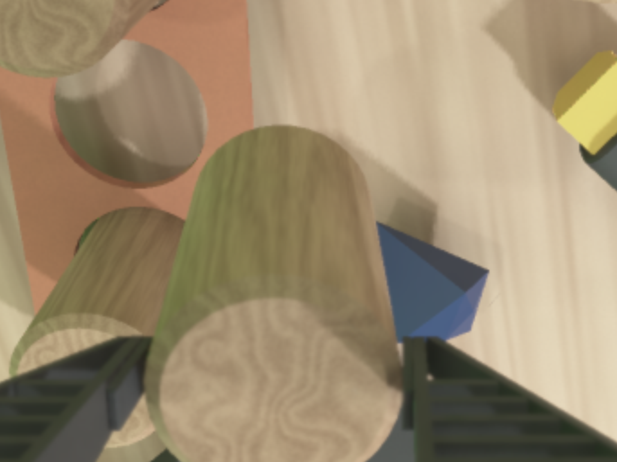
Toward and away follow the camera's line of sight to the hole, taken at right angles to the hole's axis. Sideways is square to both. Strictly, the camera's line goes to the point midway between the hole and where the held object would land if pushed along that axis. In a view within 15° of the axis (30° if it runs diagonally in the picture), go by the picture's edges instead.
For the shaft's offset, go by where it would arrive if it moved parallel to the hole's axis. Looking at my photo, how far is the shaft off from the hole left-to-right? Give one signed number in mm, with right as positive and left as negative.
+32.6 mm

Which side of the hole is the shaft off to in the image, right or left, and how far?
Right, 32.6 mm

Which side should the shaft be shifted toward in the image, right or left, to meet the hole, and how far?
Left, 32.6 mm

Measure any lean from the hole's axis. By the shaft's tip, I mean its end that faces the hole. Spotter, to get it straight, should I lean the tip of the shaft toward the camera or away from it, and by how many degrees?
Toward the camera, 5.1°

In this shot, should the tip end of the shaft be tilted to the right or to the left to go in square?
It should be tilted to the right.

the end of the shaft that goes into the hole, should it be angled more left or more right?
right

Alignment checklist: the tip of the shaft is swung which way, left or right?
left
